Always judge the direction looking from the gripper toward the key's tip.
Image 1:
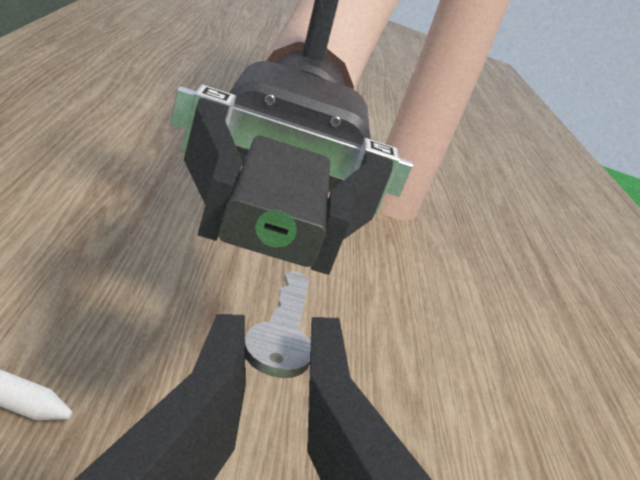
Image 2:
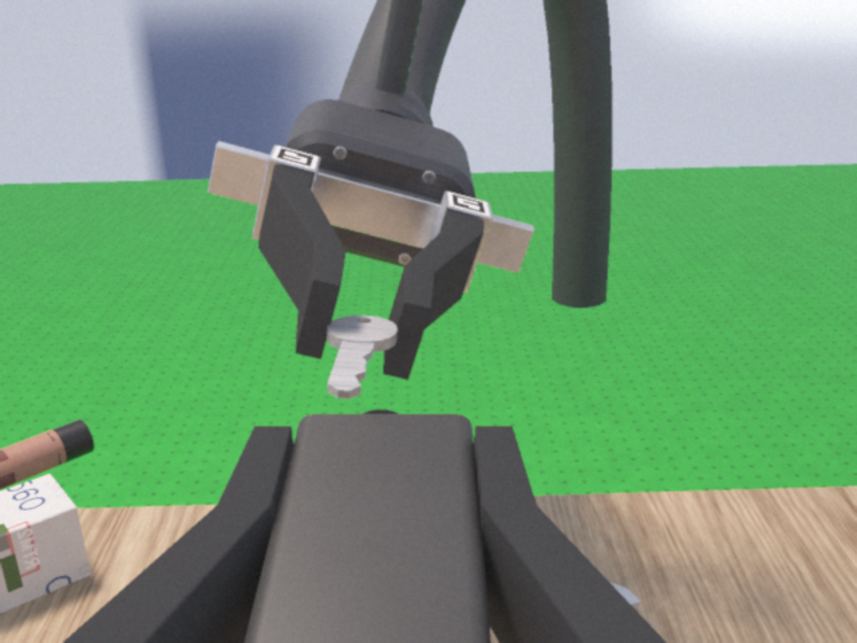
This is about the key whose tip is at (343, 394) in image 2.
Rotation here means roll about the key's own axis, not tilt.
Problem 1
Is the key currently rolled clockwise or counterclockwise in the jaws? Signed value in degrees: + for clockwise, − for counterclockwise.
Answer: +13.0
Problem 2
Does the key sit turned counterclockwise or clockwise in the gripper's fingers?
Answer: Clockwise
